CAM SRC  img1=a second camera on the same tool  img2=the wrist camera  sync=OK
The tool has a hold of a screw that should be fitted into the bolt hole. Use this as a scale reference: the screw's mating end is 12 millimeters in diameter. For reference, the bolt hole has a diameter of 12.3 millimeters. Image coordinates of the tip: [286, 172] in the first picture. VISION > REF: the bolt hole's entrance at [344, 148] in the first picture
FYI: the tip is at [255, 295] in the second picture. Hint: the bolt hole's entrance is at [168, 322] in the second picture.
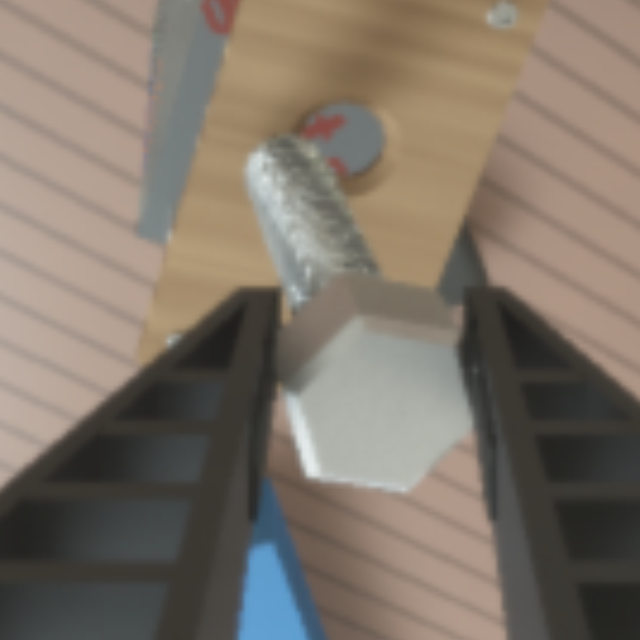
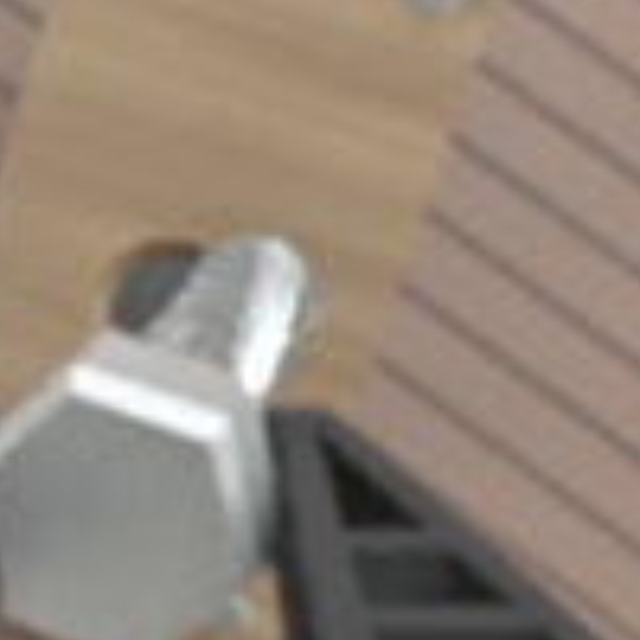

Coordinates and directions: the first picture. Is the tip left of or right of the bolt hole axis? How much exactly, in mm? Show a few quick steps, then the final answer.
Tip at [286, 172], bolt hole at [344, 148]
Gap along the axis ≈ 1.0 mm
Pushed straight in, it lands at [285, 169]
Its miss has a component of 61.2 px left
Scale that way ≈ 7.04 px/mm
Offset = 61.2 / 7.04 = 8.7 mm
Final answer: 8.7 mm left

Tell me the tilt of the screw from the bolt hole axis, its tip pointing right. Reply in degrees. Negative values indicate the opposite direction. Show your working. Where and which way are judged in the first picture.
Tip at [286, 172]
50 mm back along its center line: [353, 331]
If it were straight, that would be at [307, 380]
The difference has a component of 52.5 px right
At about 9.0 px/mm, that's 52.5 / 9.0 = 5.8 mm
Its tail end leans asin(5.8 / 50) = 7° that way, so its tip points left
Final answer: -7

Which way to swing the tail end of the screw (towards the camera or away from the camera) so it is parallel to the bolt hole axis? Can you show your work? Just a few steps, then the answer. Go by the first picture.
If it were straight, the screw would be seen about 28° from end-on
It's seen about 23° from end-on
Its tail end leans 28 - 23 = 5° towards the camera, so its tip points away from the camera
Final answer: Away

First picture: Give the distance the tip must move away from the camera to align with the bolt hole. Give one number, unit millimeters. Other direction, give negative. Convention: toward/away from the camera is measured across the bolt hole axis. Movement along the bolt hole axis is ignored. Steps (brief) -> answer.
Tip at [286, 172], bolt hole at [344, 148]
Gap along the axis ≈ 1.0 mm
Pushed straight in, it lands at [285, 169]
Its miss has a component of 12.1 px away from the camera
Scale that way ≈ 6.24 px/mm
Offset = 12.1 / 6.24 = 1.9 mm
Final answer: -1.9
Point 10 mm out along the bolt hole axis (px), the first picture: [350, 181]
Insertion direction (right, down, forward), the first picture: [-0.10, -0.47, 0.87]
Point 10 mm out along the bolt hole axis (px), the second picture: [160, 336]
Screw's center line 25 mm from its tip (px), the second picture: [212, 362]
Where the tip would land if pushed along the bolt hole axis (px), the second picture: [256, 294]

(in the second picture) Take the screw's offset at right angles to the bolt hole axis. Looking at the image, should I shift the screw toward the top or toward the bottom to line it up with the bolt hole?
Shift it toward the bottom of the image.

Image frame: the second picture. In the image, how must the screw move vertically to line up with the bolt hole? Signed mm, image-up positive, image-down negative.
-2.8 mm
